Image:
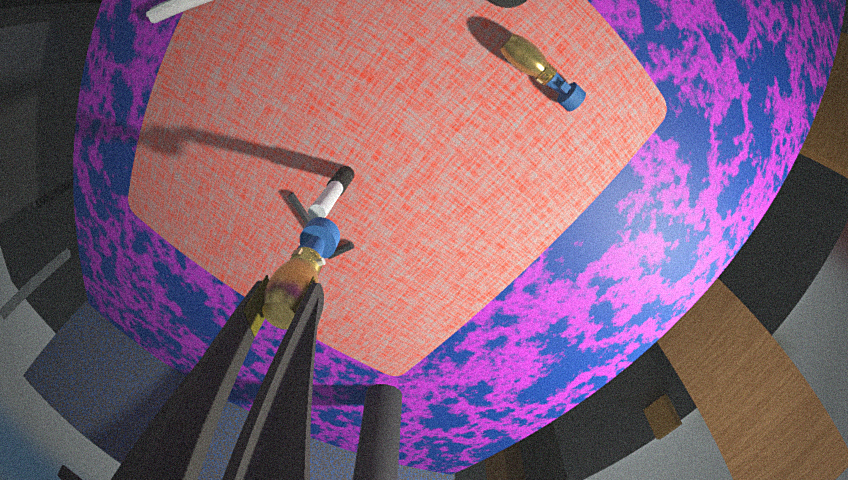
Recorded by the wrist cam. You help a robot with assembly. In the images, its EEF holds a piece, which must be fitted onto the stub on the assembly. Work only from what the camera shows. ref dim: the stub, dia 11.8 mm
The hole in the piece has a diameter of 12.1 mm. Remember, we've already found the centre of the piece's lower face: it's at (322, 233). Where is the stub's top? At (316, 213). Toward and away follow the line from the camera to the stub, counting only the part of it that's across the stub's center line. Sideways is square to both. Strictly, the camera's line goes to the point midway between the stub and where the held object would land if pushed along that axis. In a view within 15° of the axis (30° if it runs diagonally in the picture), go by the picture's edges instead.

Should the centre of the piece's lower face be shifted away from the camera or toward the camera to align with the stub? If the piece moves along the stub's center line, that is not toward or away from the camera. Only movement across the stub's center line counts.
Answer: Toward
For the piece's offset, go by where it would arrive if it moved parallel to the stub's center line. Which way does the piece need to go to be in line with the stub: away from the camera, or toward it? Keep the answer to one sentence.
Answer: It needs to go toward the camera.
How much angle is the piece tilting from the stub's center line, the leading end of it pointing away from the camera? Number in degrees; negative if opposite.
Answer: -1
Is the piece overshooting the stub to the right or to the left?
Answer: right
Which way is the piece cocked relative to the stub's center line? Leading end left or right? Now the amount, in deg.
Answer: Left, 1°
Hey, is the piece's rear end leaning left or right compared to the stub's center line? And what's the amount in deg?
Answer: Right, 1°
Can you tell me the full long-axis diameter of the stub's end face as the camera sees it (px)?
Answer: 19 px
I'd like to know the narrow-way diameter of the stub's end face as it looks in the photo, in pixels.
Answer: 16 px
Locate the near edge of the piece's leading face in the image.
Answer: (331, 220)
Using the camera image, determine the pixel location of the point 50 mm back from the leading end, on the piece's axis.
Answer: (295, 282)
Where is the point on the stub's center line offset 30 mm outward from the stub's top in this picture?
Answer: (300, 236)
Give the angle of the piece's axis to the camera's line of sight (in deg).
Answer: 34°
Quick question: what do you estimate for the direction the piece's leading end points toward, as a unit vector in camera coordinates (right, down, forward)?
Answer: [0.00, -0.50, 0.87]
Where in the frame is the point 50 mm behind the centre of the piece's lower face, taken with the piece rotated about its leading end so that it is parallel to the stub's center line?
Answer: (295, 281)
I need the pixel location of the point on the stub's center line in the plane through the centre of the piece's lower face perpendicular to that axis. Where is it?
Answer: (313, 217)
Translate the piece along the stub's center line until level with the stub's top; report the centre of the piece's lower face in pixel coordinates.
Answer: (325, 229)
